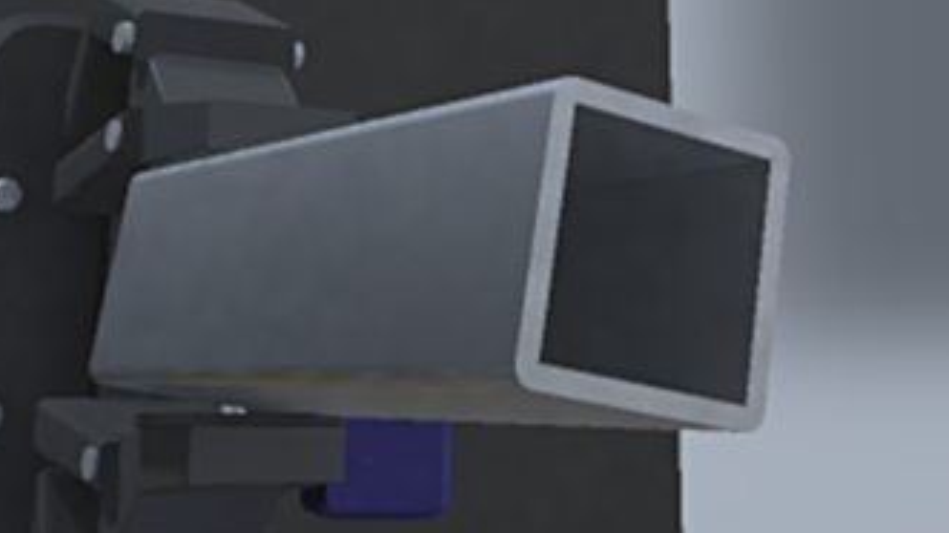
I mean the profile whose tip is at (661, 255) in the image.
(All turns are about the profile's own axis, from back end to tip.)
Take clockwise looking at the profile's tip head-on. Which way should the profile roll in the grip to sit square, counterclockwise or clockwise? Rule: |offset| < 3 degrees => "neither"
Counterclockwise

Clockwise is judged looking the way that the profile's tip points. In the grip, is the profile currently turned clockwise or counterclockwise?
Counterclockwise
